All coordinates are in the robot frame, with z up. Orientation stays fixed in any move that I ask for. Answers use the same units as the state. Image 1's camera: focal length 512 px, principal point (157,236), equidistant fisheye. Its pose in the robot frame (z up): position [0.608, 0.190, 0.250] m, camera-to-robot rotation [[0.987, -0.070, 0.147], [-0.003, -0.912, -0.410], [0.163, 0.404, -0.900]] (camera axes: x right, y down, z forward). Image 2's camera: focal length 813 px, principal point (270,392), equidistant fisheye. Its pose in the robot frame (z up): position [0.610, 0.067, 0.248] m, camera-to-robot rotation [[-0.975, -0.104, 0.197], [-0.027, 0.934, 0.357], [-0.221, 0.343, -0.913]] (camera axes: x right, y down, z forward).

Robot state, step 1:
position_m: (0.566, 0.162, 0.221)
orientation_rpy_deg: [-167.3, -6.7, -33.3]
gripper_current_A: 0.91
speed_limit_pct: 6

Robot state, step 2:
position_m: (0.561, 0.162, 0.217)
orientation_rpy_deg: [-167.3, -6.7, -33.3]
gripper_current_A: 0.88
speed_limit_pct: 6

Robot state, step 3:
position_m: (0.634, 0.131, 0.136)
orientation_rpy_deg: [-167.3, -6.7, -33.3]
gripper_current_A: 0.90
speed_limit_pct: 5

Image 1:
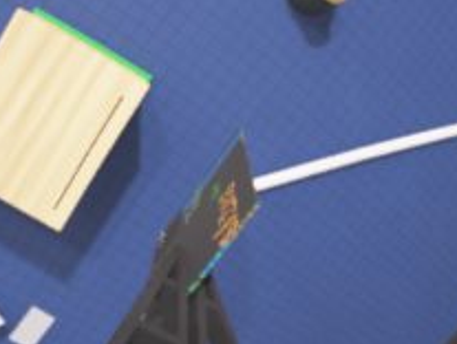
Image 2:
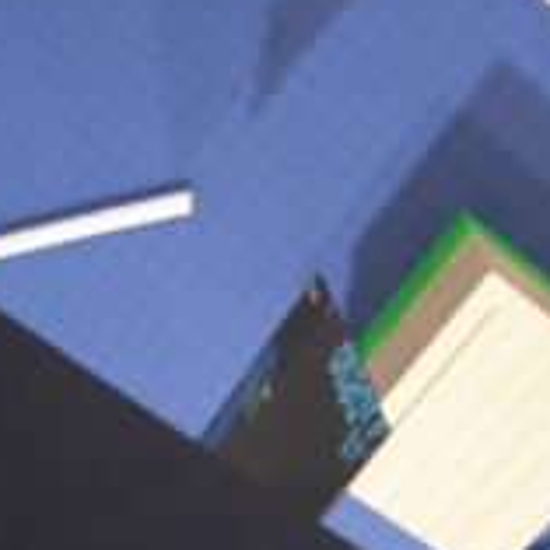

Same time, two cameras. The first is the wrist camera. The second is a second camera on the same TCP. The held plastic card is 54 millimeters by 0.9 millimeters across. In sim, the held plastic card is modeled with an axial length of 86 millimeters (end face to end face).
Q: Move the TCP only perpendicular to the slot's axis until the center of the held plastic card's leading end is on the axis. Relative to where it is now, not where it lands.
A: (-0.042, 0.010, -0.004)
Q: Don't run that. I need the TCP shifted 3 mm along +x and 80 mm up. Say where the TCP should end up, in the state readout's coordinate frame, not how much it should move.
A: (0.637, 0.131, 0.216)
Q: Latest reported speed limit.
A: 5%
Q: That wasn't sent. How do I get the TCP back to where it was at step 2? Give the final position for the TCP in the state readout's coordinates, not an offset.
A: (0.561, 0.162, 0.217)
